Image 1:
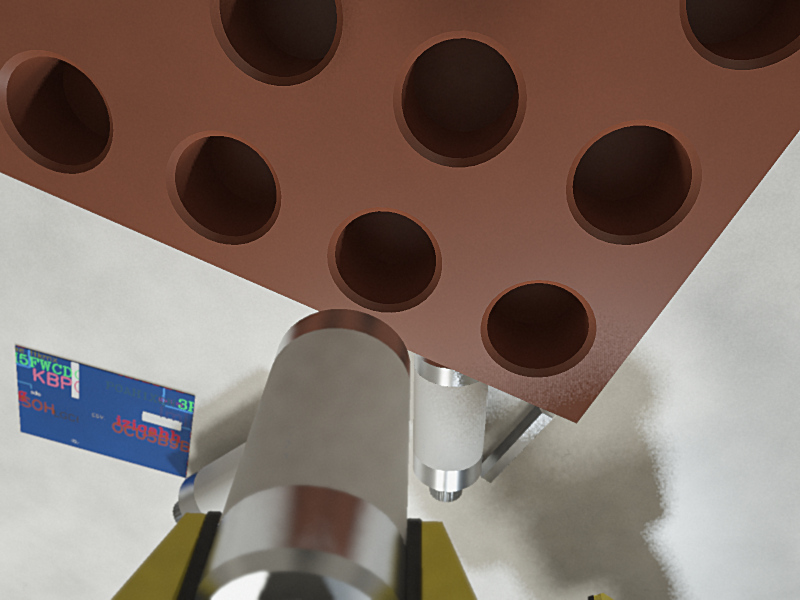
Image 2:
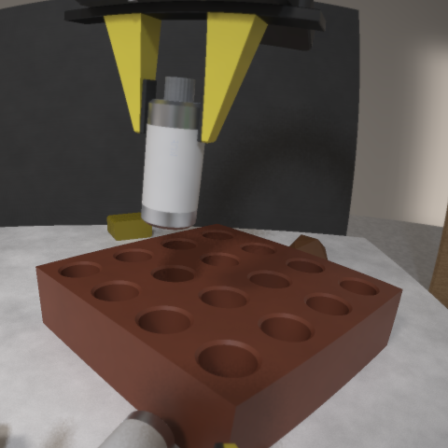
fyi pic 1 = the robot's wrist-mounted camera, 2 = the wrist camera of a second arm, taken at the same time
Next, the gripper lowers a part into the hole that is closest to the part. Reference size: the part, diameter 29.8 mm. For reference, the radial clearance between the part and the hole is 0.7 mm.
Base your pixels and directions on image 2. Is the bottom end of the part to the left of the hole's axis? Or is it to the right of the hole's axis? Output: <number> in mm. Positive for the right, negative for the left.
1.4
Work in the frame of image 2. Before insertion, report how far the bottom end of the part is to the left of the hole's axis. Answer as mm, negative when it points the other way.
-1.4
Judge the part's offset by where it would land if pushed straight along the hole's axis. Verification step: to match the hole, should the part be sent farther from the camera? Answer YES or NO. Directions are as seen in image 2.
NO
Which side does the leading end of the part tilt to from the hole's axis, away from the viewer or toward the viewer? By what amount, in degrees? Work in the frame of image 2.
away, 3°
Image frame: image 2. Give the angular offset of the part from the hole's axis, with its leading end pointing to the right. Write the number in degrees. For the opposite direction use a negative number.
-5
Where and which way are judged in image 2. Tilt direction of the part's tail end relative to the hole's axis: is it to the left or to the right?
right
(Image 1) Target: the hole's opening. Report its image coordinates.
(384, 262)
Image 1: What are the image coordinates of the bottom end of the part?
(344, 361)
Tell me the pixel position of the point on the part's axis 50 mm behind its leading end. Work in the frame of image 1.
(312, 542)
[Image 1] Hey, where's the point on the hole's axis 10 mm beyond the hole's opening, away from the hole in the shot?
(378, 277)
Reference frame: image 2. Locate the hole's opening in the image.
(164, 318)
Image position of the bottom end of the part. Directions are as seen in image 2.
(168, 221)
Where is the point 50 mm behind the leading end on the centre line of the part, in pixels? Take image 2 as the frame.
(176, 130)
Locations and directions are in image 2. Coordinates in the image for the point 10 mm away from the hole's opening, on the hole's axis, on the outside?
(164, 303)
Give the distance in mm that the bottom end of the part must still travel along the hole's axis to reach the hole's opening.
58.3 mm
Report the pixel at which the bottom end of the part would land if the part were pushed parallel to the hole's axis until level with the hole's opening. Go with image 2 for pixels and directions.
(166, 316)
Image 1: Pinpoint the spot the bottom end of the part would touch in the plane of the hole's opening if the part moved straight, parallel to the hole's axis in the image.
(384, 252)
